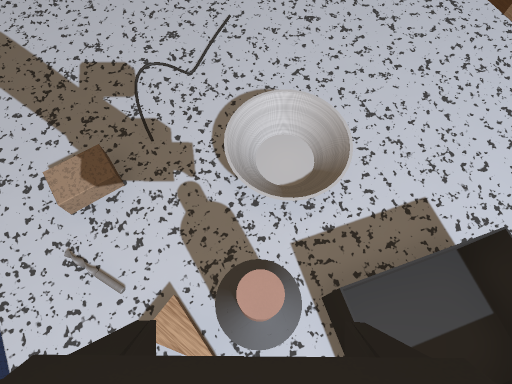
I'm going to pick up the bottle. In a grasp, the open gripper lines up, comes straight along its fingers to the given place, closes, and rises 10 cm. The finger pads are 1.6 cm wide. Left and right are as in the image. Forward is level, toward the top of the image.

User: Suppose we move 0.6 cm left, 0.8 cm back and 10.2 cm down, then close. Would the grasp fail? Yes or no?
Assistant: Yes

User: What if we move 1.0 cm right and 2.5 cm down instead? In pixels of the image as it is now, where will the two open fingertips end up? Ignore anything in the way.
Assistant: (194, 340) and (352, 341)

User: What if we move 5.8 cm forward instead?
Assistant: (172, 192) and (330, 194)

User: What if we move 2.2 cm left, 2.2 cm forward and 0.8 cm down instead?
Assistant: (112, 283) and (279, 284)

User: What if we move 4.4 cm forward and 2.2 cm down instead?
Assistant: (179, 238) and (322, 240)

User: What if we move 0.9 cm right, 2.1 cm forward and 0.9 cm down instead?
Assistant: (189, 285) and (355, 287)

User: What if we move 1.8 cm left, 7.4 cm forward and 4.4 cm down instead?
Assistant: (160, 197) and (280, 199)
